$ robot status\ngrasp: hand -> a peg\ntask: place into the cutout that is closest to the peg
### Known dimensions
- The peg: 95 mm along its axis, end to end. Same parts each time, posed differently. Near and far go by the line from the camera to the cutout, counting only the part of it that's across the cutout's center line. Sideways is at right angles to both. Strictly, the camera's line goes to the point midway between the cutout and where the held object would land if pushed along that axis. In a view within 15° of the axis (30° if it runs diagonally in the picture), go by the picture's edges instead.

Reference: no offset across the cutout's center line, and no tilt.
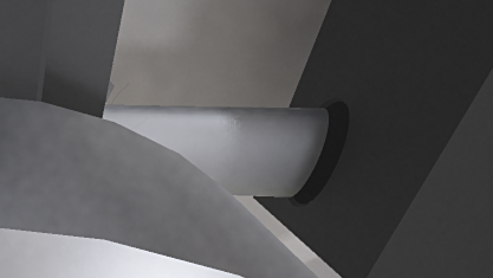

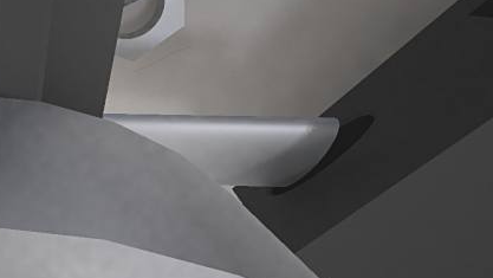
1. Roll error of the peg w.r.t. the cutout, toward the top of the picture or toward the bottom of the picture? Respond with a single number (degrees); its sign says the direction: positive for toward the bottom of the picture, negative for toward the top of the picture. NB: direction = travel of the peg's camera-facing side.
+23
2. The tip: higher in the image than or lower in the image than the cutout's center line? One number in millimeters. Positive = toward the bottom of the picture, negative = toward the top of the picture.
+1.2
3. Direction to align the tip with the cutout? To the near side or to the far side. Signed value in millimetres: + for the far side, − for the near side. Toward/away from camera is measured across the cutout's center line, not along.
+4.5
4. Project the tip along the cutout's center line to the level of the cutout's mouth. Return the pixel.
[321, 166]

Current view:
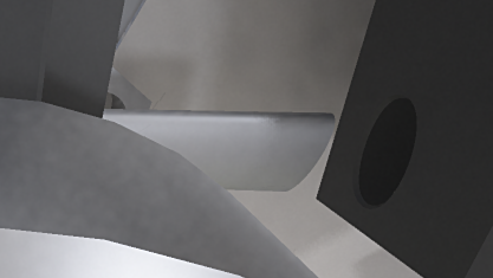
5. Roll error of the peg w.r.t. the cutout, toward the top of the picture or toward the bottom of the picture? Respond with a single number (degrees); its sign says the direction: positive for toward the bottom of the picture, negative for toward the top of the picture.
+13
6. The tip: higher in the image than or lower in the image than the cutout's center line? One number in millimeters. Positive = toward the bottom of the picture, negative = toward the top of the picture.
-1.5
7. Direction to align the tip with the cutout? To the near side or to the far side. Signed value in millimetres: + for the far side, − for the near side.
-3.1
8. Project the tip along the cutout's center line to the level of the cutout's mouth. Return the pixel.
[368, 148]

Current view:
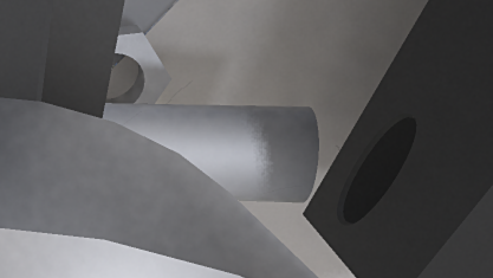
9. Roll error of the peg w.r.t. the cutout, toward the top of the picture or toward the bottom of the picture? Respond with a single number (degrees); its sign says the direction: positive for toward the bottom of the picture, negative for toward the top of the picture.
-27
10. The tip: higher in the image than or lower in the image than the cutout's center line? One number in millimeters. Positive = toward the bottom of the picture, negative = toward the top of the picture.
-1.2
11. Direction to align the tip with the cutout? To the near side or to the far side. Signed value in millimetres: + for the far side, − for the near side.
-3.2
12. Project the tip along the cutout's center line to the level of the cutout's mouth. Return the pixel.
[364, 164]

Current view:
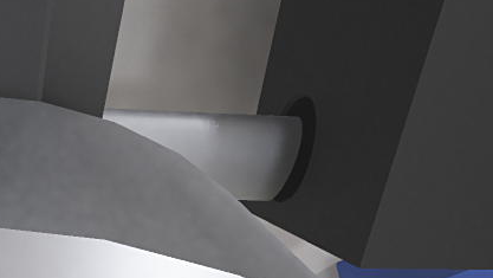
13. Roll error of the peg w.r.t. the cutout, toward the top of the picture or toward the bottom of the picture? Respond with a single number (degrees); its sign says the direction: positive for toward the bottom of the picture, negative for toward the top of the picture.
+7
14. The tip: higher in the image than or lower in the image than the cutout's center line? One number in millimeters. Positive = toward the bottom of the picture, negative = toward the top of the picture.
+2.4
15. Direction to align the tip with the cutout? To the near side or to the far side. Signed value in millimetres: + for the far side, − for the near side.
-1.6
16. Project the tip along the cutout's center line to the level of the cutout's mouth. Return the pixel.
[283, 160]

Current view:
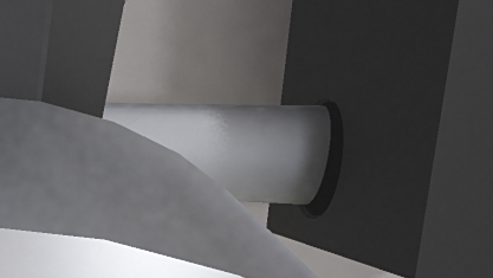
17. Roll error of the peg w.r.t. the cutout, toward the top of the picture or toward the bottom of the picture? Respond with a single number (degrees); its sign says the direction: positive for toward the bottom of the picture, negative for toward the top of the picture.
+4
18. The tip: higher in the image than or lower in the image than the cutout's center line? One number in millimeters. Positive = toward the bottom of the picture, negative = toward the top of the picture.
-0.7
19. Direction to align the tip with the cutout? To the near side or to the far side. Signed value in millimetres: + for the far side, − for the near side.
-0.6
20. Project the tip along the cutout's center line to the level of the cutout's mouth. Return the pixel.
[315, 156]

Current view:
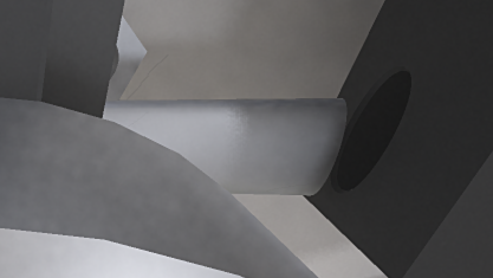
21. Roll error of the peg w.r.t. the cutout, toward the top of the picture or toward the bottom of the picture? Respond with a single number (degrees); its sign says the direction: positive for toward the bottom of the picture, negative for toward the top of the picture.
-3
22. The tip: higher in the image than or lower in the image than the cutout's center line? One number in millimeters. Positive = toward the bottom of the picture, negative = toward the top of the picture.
+3.8
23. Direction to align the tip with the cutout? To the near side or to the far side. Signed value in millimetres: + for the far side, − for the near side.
-4.5
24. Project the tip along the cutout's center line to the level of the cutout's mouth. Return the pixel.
[344, 151]

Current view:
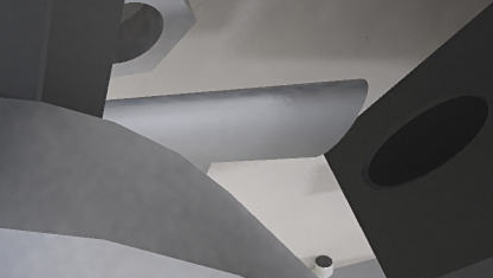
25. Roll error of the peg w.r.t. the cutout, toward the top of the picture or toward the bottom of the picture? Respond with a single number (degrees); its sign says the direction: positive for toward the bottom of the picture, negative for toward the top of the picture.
-3
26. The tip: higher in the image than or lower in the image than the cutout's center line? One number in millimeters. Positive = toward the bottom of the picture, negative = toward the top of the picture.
-4.1
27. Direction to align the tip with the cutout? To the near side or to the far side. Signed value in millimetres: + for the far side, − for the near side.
-3.1
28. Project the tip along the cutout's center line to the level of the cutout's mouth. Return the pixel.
[403, 122]
